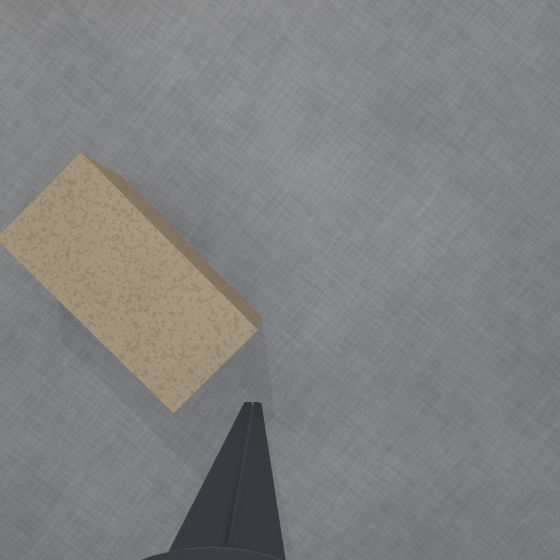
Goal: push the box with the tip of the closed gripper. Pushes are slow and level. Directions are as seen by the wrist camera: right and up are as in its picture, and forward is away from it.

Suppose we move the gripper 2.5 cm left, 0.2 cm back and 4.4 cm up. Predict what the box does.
It slides, and turns counterclockwise by about 5° (seen from above).
